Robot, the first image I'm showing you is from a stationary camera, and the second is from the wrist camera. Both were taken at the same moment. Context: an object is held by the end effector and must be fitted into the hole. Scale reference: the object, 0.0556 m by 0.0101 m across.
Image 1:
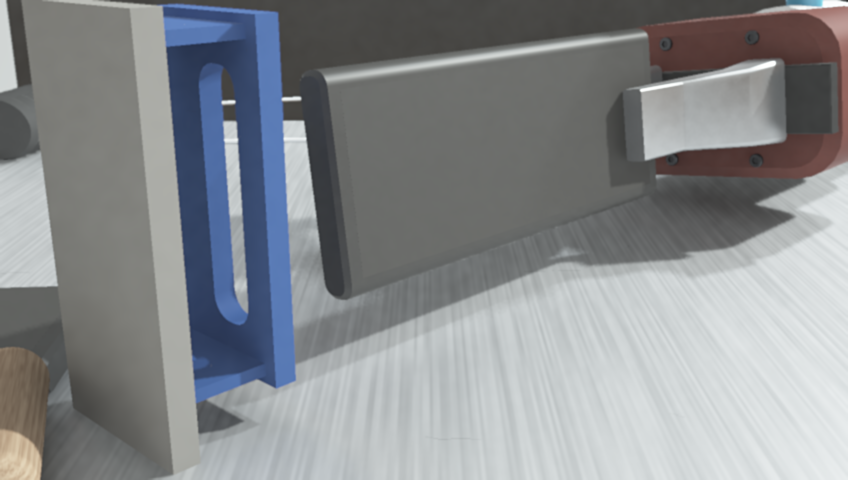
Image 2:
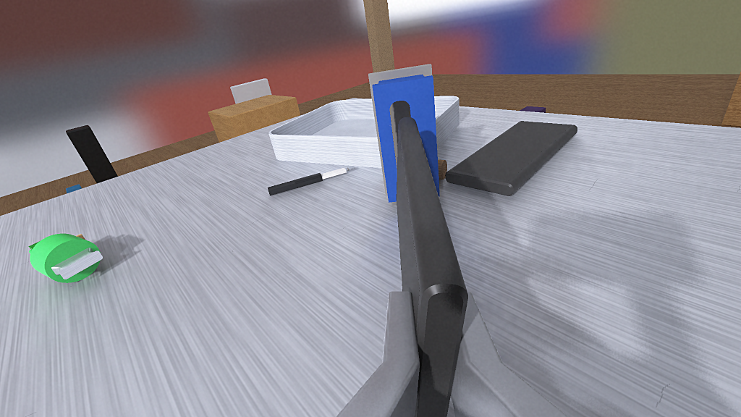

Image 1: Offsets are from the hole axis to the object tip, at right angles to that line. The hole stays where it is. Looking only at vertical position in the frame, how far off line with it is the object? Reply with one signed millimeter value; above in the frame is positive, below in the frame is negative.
-3 mm

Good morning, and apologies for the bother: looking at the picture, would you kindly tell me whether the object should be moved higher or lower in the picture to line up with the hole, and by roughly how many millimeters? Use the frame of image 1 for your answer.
Higher, by 3 mm

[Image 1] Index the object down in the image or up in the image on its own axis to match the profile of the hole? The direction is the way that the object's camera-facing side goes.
down

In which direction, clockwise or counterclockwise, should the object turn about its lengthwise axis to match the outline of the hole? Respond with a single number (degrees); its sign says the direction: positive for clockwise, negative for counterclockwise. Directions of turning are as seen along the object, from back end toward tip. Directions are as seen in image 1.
-8

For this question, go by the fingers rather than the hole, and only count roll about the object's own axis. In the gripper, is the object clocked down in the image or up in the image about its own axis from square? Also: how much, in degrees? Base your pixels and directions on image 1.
0°

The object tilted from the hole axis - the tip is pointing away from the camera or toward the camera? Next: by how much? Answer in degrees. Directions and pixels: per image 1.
0°

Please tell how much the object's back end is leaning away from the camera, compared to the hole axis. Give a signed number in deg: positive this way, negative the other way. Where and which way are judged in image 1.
0

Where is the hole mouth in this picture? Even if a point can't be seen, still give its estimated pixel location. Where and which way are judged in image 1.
[244, 193]

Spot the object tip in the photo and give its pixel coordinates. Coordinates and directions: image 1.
[322, 188]

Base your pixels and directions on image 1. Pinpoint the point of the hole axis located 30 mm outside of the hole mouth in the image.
[346, 170]

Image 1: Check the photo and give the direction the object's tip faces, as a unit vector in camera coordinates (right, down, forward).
[-0.70, 0.22, -0.68]

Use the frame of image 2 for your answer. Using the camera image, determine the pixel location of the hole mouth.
[403, 146]

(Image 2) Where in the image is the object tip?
[405, 162]

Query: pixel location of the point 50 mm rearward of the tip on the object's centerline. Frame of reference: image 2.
[411, 202]

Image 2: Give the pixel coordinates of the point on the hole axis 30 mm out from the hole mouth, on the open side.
[406, 163]

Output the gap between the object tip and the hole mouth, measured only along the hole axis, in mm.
22 mm

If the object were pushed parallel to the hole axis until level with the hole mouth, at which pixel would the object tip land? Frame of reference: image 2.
[403, 150]

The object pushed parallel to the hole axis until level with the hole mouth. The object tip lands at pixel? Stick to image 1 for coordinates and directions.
[247, 206]
